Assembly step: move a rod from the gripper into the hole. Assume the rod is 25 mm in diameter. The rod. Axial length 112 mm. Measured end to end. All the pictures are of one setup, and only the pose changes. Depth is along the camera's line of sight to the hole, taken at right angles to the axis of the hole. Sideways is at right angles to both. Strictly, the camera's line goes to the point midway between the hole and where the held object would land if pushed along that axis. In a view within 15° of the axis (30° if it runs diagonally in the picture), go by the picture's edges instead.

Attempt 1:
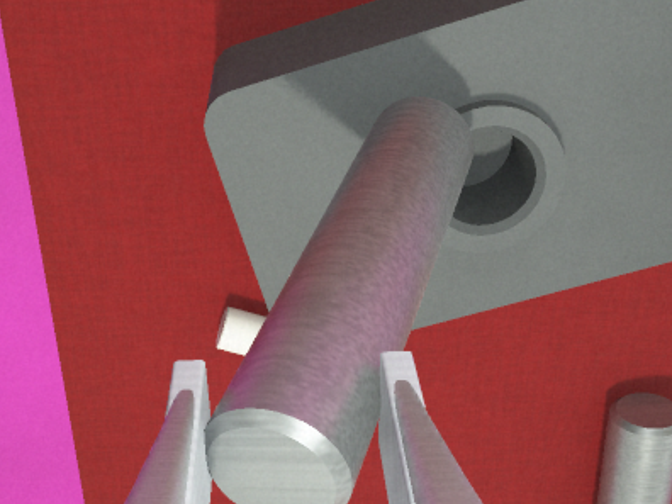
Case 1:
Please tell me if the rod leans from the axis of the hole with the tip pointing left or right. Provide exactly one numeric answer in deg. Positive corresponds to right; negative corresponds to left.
21
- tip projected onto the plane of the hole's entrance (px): [420, 136]
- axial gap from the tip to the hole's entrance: 4 mm

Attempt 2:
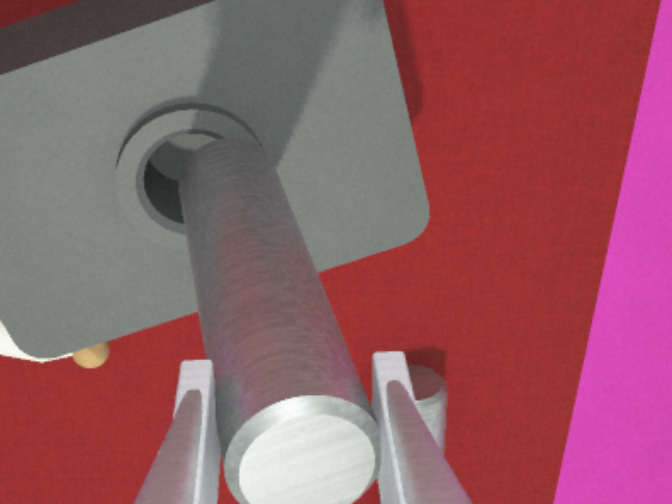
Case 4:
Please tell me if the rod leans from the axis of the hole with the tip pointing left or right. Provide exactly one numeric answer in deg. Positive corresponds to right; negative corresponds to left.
-2
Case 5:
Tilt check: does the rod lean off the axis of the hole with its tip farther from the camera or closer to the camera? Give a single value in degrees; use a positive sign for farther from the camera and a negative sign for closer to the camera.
2
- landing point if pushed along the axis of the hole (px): [227, 177]
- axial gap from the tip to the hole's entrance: 3 mm

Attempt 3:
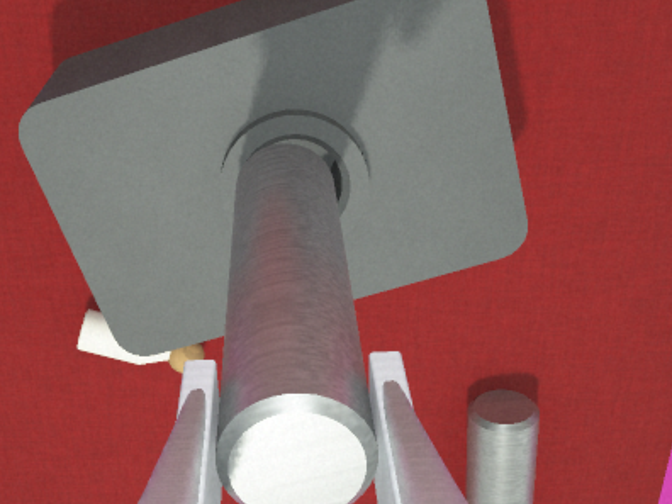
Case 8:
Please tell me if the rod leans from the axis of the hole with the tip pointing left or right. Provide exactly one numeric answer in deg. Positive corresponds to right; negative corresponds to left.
0
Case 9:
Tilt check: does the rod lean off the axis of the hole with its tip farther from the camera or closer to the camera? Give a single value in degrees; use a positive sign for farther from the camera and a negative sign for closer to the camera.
0
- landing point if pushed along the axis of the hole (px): [284, 178]
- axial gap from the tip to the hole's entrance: 6 mm

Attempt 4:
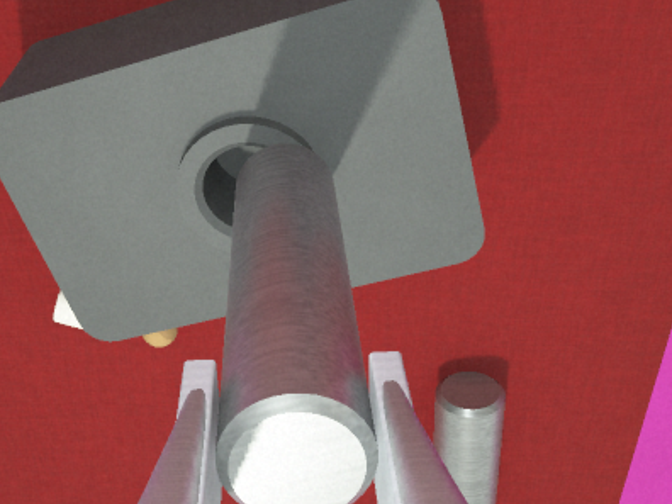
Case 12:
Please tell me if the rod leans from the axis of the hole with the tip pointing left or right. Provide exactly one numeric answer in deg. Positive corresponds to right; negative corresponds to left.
-2
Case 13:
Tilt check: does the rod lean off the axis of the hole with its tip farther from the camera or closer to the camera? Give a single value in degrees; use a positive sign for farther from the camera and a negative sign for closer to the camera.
6
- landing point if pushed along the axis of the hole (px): [285, 175]
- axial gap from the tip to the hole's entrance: 7 mm

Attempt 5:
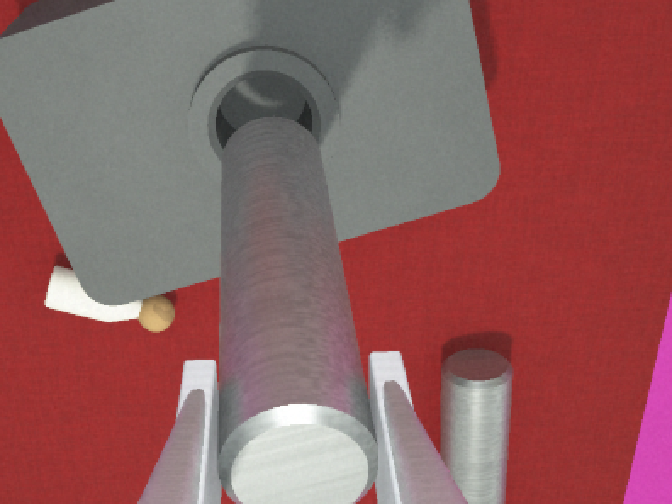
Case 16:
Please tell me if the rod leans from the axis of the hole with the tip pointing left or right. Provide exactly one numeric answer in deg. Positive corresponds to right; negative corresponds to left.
0
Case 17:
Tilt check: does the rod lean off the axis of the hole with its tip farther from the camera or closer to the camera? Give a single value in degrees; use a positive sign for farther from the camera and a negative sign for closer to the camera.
-5
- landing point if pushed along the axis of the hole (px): [270, 145]
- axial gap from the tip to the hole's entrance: 12 mm

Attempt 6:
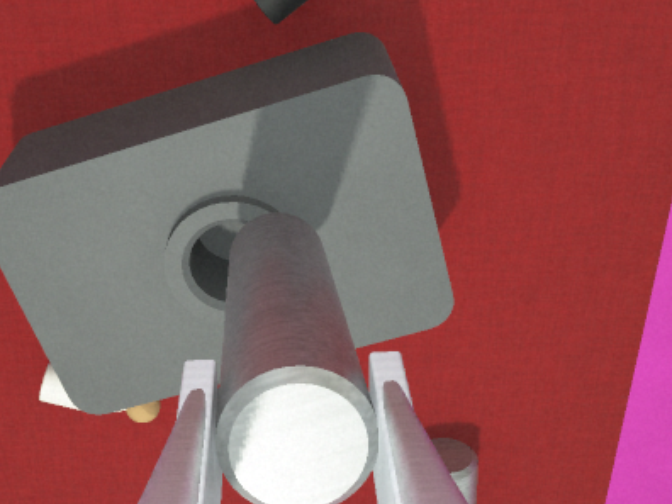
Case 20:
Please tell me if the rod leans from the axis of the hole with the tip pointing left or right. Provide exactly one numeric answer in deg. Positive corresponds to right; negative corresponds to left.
-1
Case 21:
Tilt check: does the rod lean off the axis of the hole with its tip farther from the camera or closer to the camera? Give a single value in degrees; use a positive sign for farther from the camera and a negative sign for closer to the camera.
12
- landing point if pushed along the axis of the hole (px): [276, 235]
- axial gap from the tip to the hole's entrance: 14 mm

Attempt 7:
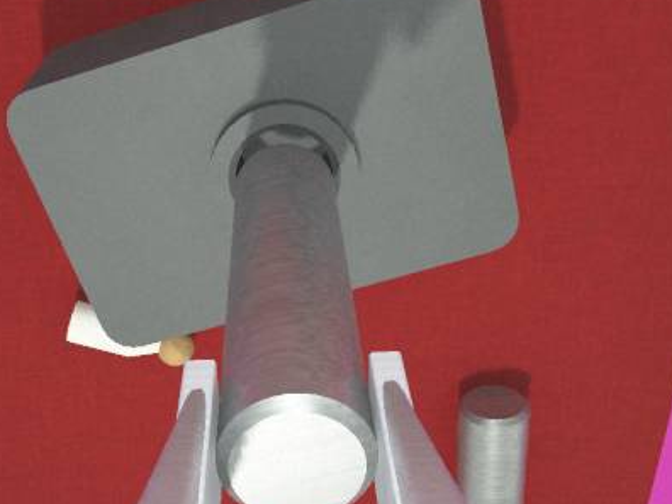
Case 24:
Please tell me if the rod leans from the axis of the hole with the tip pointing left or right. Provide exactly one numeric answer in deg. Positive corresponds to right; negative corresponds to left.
0
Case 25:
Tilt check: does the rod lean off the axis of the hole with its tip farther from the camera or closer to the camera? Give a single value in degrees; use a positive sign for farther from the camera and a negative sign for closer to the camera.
0
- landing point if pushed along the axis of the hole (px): [284, 178]
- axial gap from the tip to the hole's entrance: 6 mm

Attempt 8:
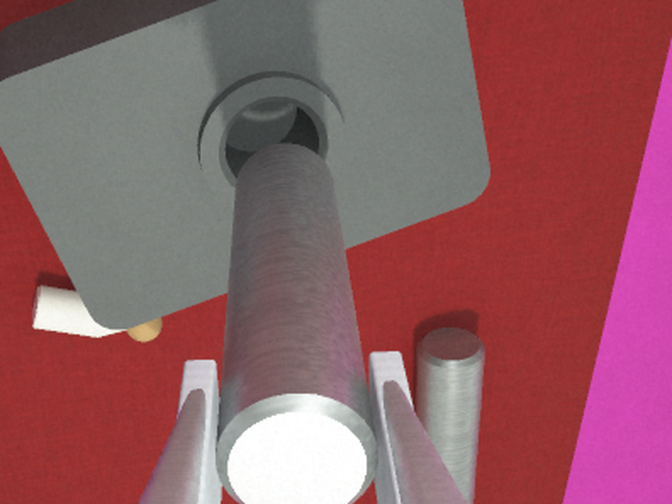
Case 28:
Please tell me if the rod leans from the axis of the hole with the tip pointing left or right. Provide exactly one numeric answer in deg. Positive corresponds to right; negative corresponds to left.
8
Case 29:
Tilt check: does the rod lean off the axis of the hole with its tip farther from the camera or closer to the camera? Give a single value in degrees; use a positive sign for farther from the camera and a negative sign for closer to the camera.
8
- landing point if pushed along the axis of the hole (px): [275, 167]
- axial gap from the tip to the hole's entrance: 13 mm
